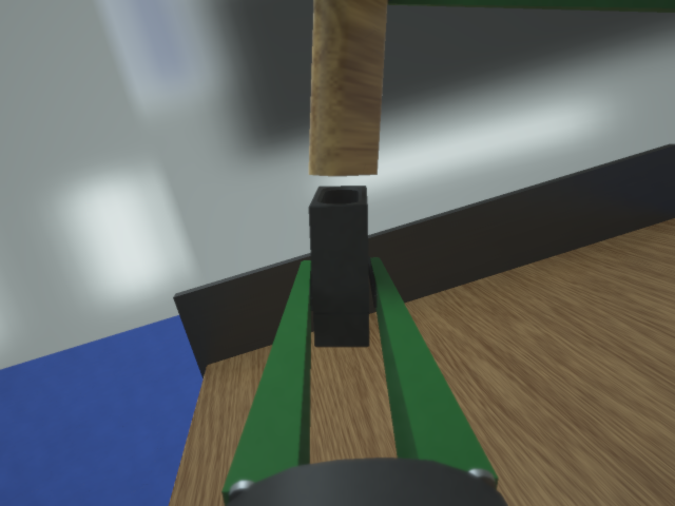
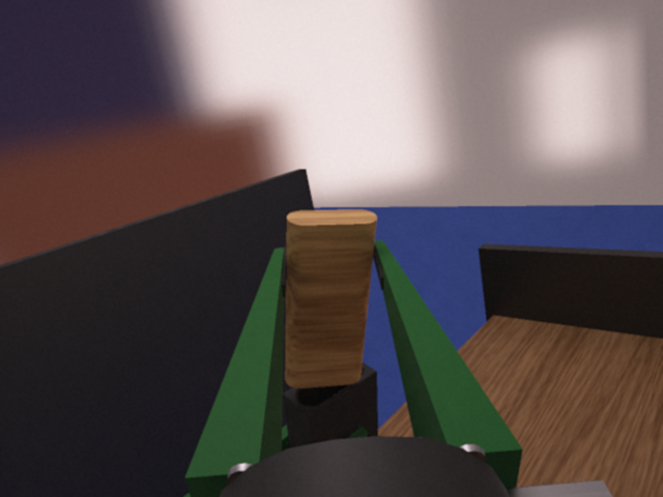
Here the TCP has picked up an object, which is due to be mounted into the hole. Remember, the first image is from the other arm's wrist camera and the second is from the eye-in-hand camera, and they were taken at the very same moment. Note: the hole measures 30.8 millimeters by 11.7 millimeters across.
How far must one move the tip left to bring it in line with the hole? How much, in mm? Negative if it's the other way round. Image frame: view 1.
1.5

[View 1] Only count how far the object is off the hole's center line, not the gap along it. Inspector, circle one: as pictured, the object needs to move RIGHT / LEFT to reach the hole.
Left

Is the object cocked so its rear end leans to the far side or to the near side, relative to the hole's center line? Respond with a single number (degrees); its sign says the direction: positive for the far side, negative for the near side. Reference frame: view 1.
5

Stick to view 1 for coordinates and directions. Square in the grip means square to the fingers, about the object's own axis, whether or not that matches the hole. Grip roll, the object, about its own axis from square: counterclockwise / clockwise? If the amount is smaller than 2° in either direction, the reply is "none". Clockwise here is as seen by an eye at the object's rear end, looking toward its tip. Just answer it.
Counterclockwise

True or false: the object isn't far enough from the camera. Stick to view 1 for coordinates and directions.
True

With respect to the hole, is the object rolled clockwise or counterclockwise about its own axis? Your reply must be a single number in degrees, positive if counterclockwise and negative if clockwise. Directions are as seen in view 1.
-31
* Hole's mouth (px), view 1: (340, 194)
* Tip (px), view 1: (344, 174)
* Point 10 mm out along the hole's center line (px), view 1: (339, 163)
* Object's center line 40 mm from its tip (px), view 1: (350, 38)
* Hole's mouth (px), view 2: (330, 381)
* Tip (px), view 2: (323, 376)
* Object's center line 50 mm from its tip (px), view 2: (329, 267)
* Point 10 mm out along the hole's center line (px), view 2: (329, 363)
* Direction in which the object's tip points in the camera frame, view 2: [-0.05, 0.88, 0.47]
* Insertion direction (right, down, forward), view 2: [0.06, 0.88, 0.48]
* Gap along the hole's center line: 7.0 mm
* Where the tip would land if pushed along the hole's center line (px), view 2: (324, 389)
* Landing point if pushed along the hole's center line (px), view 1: (345, 196)
